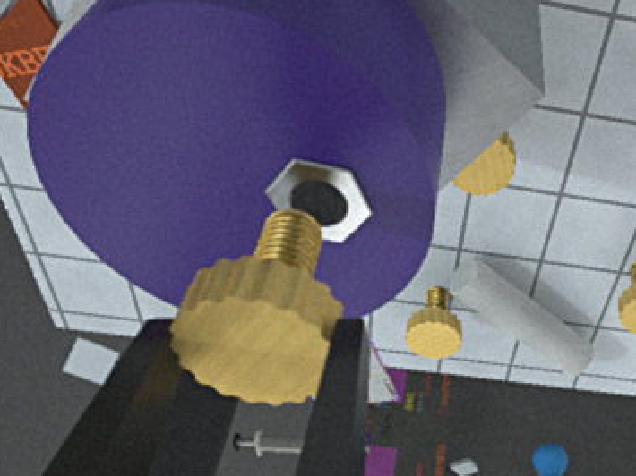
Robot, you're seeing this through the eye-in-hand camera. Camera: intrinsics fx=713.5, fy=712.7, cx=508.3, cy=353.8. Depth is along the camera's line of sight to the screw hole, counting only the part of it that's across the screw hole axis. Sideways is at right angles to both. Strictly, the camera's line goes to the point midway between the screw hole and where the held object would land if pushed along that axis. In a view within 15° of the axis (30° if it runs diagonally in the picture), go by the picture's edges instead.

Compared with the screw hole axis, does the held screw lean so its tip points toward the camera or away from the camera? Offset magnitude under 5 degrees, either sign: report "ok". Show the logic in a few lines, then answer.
If it were straight, the held screw would be seen about 42° from end-on
It's seen about 42° from end-on
Its tail end leans 42 - 42 = 0°
Answer: ok
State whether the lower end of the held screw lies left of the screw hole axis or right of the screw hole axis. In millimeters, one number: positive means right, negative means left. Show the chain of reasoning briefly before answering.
Tip at x=294, y=230, screw hole at x=319, y=204
Gap along the axis ≈ 10.6 mm
Pushed straight in, it lands at x=304, y=199
Its miss has a component of 15.4 px left
Scale that way ≈ 4.8 px/mm
Offset = 15.4 / 4.8 = 3.2 mm
Answer: -3.2
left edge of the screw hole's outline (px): x=289, y=194
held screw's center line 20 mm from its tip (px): x=274, y=297
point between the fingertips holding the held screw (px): x=263, y=328
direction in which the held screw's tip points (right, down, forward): [0.00, -0.75, 0.66]
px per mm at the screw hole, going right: 4.8
